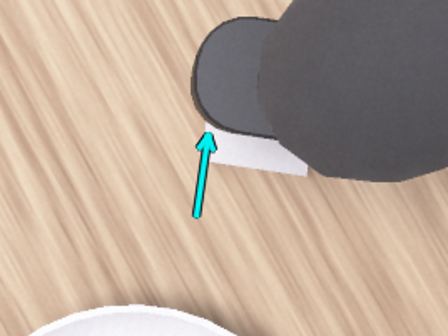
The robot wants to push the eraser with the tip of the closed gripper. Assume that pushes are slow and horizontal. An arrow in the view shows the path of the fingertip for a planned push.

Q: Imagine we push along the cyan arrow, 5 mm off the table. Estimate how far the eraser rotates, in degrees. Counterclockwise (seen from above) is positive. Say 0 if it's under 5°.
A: -34
